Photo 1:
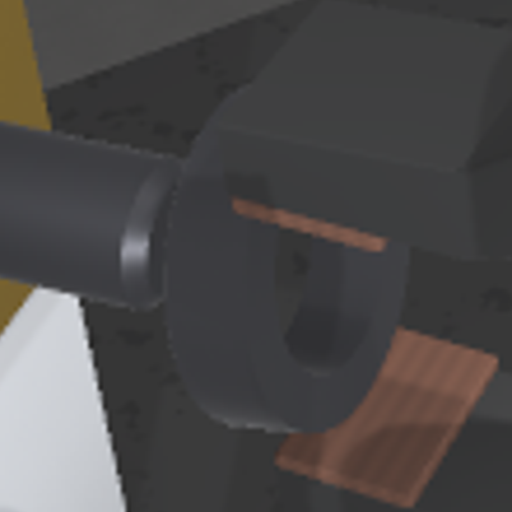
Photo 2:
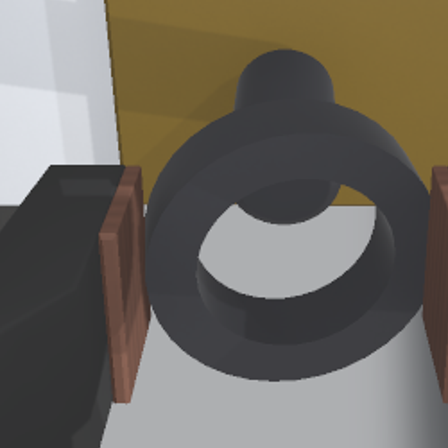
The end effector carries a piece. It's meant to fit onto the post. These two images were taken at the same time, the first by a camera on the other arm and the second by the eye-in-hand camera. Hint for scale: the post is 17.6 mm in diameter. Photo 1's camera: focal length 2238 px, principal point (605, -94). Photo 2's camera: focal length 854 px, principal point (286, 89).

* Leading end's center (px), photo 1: (255, 250)
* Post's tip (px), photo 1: (175, 237)
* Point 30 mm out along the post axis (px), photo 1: (421, 291)
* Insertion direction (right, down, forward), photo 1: [-0.95, -0.16, 0.27]
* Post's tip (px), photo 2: (283, 183)
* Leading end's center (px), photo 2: (285, 223)
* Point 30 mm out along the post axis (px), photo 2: (280, 319)
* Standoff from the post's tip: 9.8 mm
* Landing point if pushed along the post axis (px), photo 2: (285, 185)
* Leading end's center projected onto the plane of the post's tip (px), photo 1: (176, 233)
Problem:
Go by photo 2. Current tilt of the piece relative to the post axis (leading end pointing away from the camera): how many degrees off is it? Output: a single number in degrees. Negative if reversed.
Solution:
0.5
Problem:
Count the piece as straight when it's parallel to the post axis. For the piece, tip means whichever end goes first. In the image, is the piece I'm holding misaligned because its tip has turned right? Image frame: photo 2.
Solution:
No
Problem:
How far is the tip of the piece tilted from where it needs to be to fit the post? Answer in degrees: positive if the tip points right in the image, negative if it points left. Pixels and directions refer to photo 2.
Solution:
-9.7°
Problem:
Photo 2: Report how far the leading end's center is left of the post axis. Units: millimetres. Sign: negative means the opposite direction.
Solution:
-0.3
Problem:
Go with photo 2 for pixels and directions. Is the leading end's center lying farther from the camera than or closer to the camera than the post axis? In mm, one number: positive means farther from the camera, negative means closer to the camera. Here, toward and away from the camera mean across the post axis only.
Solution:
0.3
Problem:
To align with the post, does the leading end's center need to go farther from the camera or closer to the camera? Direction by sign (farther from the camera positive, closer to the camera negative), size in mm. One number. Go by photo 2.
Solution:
-0.3
